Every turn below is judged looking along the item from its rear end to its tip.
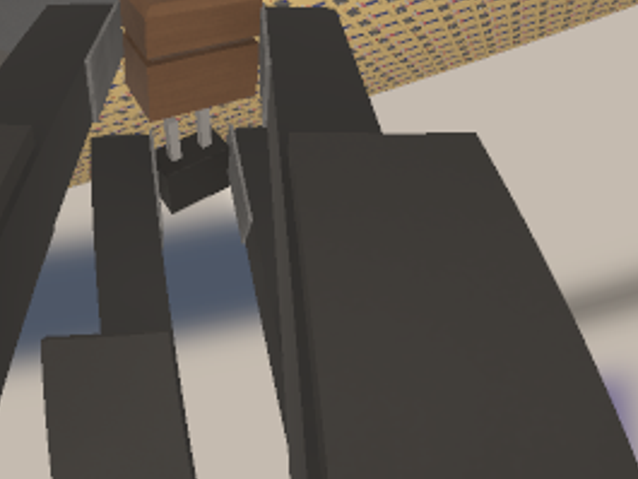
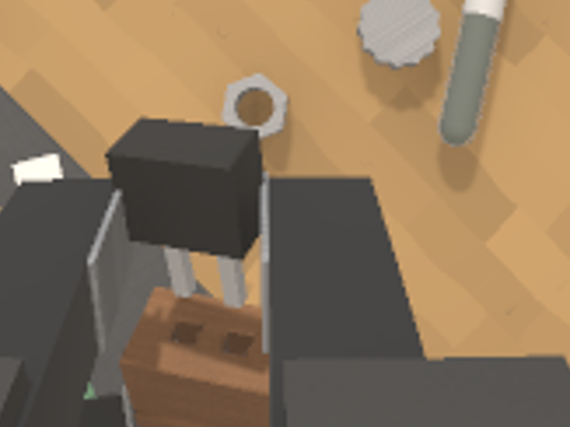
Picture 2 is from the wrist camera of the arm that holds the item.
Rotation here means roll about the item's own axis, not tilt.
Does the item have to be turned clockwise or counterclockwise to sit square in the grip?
Counterclockwise

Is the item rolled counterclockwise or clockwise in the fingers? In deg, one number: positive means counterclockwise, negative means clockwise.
-22
